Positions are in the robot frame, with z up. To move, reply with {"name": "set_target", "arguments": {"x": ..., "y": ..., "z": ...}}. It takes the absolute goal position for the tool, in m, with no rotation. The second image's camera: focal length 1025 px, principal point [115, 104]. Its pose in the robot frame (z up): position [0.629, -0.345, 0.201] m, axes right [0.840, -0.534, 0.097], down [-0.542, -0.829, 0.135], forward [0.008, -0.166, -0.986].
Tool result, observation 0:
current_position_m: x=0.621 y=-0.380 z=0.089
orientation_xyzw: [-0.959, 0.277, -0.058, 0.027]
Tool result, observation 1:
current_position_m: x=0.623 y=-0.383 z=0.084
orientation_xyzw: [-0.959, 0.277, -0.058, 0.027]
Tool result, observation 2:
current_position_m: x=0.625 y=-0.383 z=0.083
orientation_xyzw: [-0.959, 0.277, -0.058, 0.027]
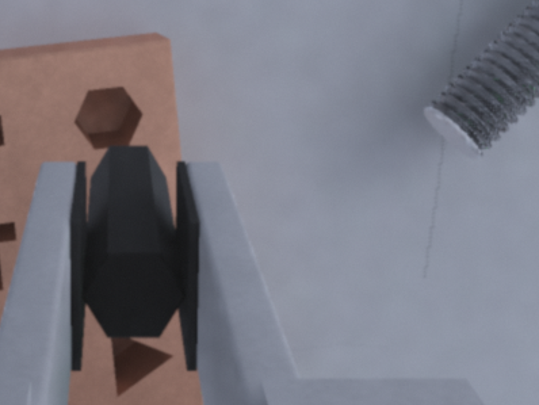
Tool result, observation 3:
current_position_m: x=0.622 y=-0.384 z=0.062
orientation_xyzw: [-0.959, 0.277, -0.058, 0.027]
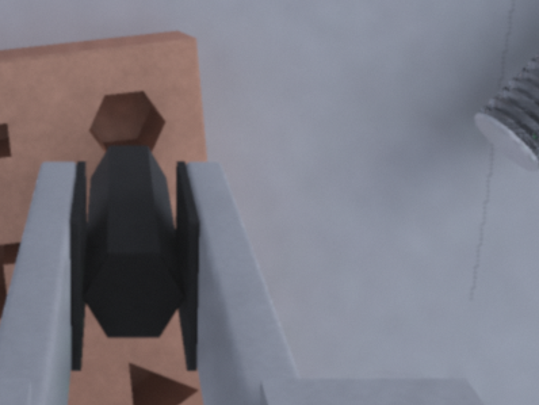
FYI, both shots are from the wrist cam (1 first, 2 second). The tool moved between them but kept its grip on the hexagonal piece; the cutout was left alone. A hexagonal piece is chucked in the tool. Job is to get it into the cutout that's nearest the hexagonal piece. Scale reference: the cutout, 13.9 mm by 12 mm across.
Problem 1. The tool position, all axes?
x=0.622 y=-0.384 z=0.062
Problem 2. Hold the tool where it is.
{"name": "set_target", "arguments": {"x": 0.622, "y": -0.384, "z": 0.062}}
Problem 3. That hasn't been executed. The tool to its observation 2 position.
{"name": "set_target", "arguments": {"x": 0.625, "y": -0.383, "z": 0.083}}
